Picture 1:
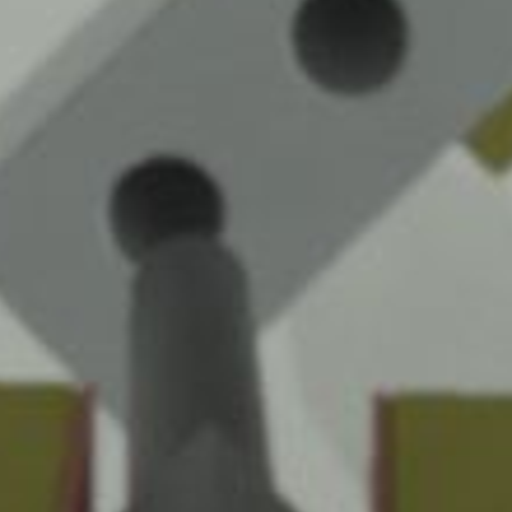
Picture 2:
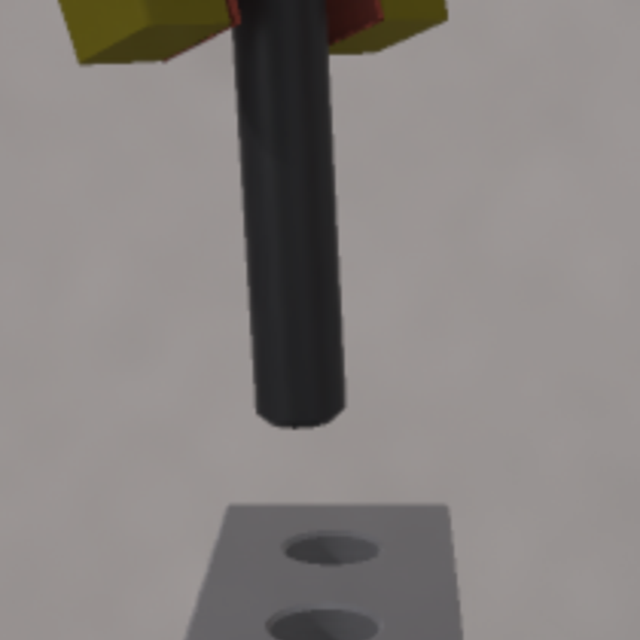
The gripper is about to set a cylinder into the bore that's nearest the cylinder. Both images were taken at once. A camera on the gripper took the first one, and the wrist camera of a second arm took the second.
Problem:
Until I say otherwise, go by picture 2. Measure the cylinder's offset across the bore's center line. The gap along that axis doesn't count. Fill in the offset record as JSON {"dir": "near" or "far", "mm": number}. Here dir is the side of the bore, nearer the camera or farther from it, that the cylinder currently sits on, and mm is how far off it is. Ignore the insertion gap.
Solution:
{"dir": "near", "mm": 0.9}
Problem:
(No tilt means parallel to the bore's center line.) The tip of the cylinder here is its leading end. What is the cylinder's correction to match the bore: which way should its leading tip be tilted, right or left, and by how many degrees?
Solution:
Left, 3 degrees
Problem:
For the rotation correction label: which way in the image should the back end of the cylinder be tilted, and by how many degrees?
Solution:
Right, 3°
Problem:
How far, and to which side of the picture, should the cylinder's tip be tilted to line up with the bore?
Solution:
3° to the left
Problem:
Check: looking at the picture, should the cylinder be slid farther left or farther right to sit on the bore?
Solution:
Farther right
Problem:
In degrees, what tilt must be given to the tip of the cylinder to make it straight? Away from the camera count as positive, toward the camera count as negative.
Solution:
-4°
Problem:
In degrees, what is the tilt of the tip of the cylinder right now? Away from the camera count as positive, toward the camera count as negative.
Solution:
+4°
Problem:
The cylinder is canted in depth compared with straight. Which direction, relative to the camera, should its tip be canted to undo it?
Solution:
Toward the camera
